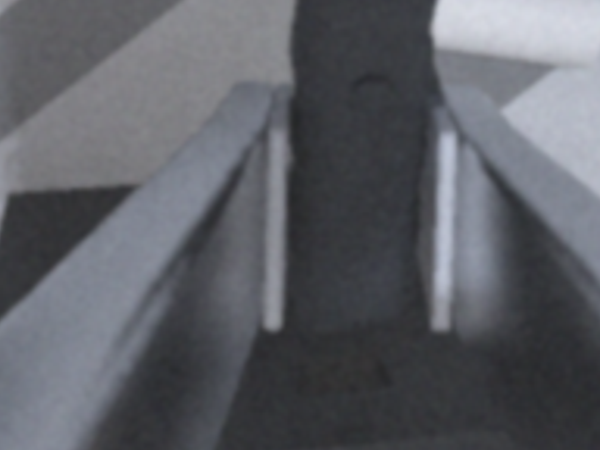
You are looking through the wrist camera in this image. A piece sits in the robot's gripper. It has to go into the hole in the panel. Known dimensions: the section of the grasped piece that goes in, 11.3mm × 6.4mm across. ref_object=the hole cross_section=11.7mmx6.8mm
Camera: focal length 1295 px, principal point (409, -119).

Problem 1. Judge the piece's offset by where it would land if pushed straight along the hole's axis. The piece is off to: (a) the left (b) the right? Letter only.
b
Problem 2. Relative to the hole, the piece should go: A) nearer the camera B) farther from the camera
B
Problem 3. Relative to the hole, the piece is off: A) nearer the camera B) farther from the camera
A
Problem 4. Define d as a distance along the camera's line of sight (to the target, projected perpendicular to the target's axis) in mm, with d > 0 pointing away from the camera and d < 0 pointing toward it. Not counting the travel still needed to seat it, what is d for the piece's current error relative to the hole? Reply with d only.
-1.3
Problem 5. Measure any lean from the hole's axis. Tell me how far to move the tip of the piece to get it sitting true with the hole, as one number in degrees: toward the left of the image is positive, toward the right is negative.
-2°
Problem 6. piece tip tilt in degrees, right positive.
-2
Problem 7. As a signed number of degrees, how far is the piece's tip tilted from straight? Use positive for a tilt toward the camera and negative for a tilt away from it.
-15°
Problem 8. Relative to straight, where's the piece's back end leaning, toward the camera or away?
It's leaning toward the camera.
